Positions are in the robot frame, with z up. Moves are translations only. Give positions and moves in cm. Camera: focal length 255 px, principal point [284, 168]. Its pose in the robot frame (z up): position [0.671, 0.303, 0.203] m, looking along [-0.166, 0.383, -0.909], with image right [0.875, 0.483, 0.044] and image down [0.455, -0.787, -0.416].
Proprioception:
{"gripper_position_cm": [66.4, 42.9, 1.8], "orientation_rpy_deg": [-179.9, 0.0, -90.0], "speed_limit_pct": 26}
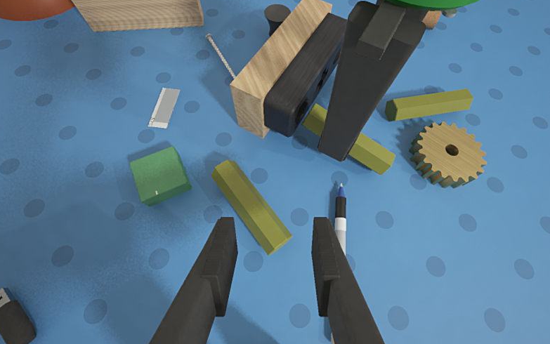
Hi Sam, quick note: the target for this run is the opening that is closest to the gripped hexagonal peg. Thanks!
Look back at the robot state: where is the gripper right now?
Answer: [66.4, 42.9, 1.8]
